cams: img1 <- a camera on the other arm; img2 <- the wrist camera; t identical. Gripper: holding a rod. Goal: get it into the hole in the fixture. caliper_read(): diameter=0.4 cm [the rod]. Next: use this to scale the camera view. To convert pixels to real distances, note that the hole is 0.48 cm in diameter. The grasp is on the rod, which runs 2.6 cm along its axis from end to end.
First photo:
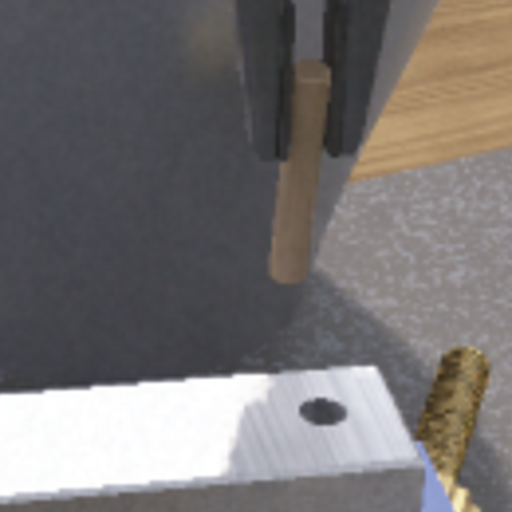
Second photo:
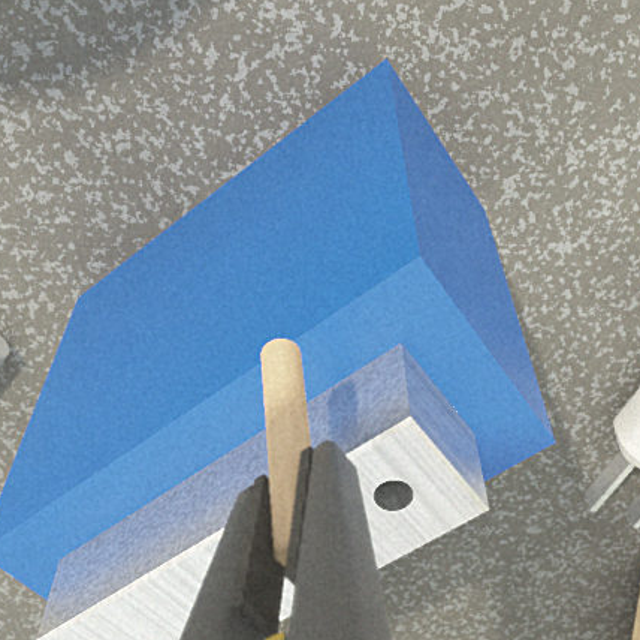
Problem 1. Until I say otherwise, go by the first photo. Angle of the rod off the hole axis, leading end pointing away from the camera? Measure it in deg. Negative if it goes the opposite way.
8
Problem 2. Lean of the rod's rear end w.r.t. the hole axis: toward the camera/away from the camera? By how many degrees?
8° toward
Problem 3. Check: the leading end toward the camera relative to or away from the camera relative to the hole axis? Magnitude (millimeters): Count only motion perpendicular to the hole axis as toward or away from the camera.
23 mm away
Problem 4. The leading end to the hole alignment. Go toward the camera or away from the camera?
Toward
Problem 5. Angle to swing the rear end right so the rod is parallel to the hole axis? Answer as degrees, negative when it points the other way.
-2
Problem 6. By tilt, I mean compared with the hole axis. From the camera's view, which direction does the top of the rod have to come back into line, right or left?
Left
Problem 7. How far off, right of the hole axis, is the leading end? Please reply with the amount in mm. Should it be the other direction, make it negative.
-4
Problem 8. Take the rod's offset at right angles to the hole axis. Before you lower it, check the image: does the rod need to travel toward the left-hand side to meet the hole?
No
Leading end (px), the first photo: (288, 274)
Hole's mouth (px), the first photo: (323, 412)
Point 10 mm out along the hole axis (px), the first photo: (329, 325)
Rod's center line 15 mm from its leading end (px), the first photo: (300, 160)
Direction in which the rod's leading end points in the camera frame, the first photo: [-0.03, 0.80, 0.60]
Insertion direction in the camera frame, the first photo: [-0.01, 0.88, 0.48]
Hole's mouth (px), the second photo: (393, 495)
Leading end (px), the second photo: (280, 352)
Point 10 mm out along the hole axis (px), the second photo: (398, 555)
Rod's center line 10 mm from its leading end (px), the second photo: (286, 420)
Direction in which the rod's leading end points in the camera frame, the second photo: [-0.13, -0.76, 0.64]
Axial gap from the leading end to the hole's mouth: 1 mm
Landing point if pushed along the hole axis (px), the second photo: (281, 346)
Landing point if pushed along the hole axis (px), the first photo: (287, 284)
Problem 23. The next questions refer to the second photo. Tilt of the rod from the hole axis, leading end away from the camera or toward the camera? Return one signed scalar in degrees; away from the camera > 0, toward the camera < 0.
-7
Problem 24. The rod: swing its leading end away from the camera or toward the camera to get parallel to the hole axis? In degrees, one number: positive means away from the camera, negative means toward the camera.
7
